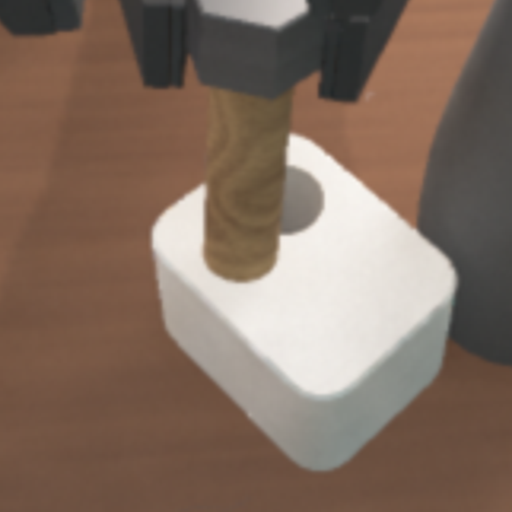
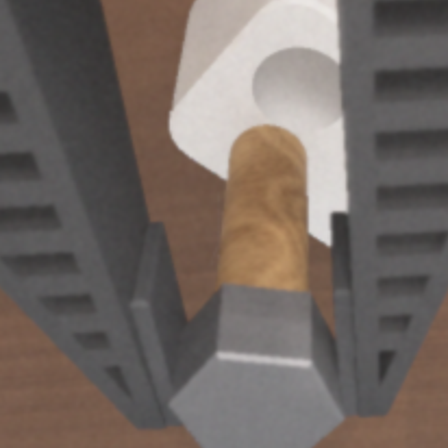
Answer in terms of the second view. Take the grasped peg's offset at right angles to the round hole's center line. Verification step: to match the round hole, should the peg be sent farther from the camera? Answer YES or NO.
NO

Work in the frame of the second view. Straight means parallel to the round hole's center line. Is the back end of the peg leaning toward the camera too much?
Yes

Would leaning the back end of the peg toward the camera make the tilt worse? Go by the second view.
Yes

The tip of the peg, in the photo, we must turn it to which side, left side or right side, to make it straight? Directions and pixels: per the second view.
right

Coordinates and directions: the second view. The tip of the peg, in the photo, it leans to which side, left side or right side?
left

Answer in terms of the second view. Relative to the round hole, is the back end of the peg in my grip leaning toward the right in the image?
Yes

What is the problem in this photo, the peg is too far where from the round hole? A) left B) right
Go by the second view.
A
